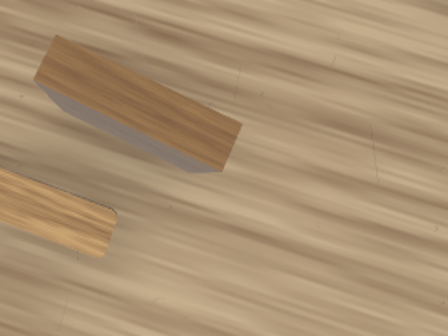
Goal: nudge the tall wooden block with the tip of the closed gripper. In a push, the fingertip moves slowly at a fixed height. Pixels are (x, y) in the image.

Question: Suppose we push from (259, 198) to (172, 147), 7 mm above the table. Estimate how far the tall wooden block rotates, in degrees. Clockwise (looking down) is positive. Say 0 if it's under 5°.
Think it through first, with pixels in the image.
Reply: In the image, it goes mostly left.
The center of mass is at (134, 115). Projected to the push's height, it's at (133, 124).
The push's line passes through the center of mass.
Pushing left, through the center of mass, slides it with almost no turn.
Answer: 0
